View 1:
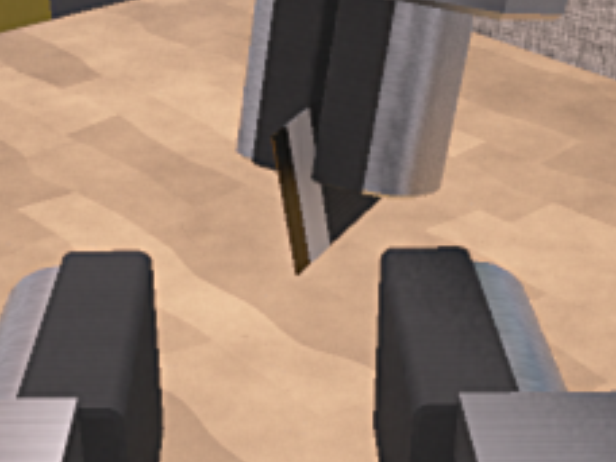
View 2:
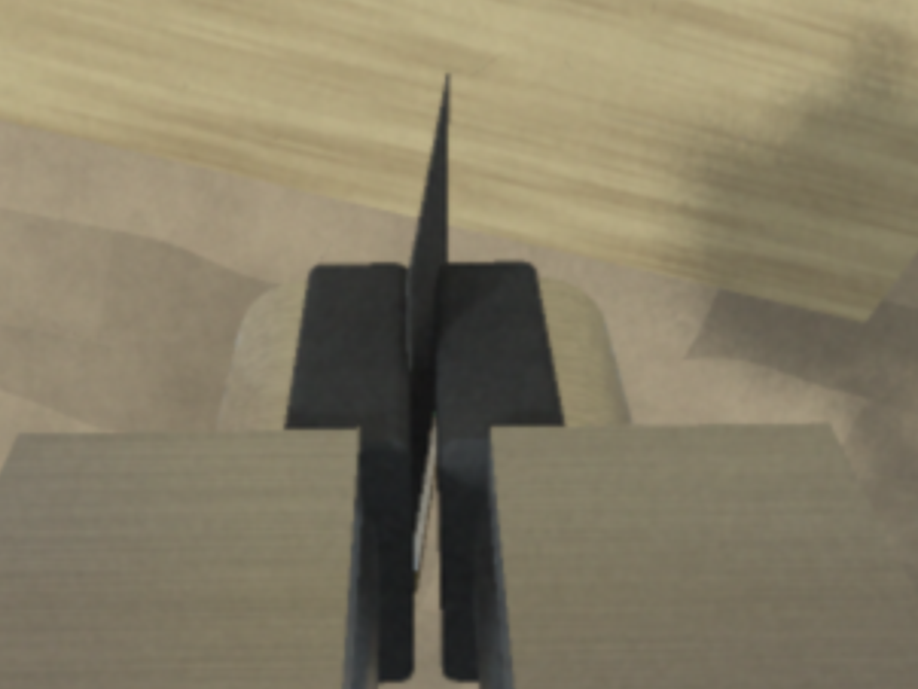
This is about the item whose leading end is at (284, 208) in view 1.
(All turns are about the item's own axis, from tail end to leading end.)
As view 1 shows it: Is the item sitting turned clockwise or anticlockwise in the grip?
anticlockwise
